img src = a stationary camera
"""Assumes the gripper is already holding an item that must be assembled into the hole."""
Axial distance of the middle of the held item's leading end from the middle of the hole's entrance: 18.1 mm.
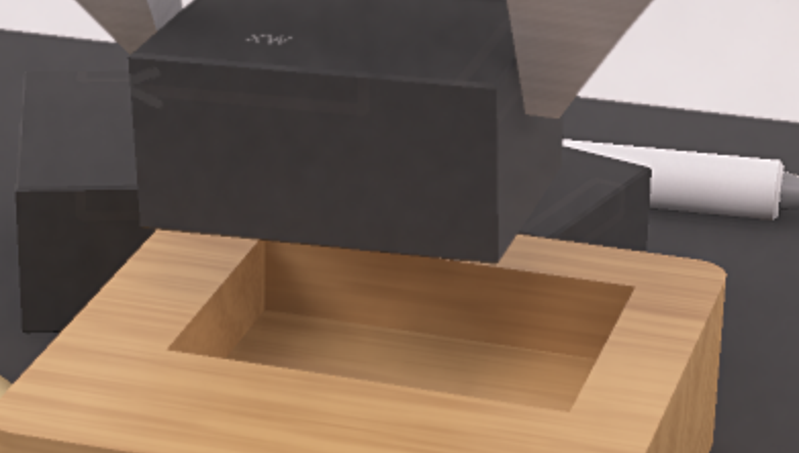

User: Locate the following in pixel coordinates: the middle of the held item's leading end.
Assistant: (356, 198)
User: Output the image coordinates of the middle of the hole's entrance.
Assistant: (407, 317)
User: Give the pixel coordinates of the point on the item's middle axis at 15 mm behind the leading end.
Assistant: (353, 110)
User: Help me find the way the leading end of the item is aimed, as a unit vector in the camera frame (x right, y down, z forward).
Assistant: [0.01, 0.89, 0.45]
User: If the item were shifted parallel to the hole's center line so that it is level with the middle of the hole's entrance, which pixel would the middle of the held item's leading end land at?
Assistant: (355, 300)
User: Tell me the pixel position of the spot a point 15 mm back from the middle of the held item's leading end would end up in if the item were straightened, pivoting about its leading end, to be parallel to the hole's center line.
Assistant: (357, 111)
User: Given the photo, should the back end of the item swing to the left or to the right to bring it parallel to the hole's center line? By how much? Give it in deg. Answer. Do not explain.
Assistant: 3° right
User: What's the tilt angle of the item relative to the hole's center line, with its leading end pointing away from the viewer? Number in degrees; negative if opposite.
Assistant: -1
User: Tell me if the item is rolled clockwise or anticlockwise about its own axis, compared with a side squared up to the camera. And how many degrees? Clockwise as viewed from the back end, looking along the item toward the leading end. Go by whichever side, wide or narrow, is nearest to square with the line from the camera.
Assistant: 19° clockwise
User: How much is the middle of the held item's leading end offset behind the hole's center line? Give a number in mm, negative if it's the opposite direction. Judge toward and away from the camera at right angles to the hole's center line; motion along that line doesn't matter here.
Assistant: +6
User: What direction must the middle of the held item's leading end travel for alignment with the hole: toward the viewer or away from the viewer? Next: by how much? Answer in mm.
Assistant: 6 mm toward
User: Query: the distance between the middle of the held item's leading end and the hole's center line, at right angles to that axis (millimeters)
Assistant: 10
